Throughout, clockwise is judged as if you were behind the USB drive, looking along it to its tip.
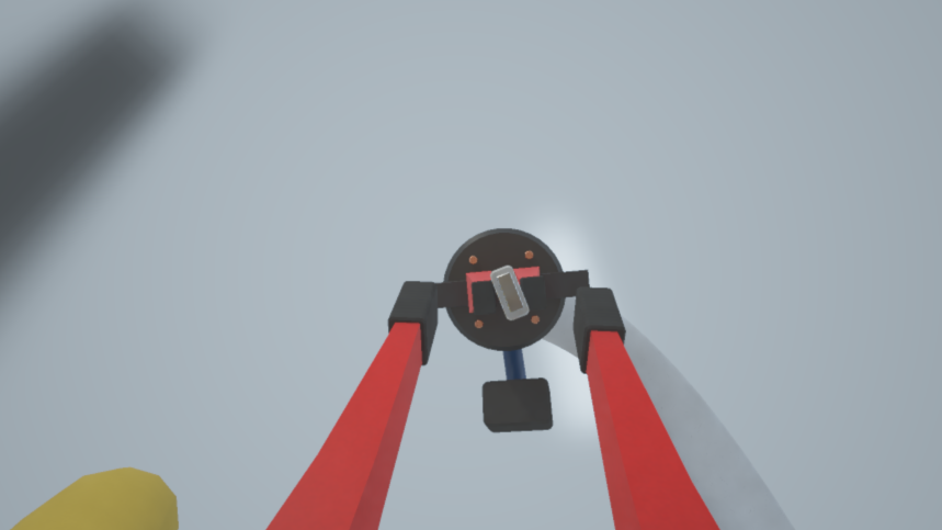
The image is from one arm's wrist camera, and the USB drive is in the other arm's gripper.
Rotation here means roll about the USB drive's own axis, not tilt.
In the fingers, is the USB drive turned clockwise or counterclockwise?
clockwise
